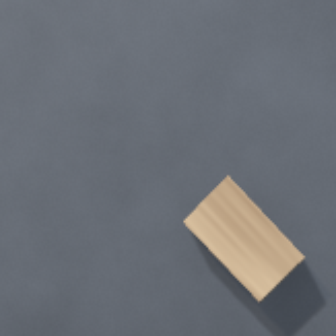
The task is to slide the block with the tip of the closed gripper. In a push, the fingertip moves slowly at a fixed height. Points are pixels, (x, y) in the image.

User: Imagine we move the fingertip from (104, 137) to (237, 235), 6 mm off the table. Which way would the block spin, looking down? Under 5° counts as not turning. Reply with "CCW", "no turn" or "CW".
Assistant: no turn
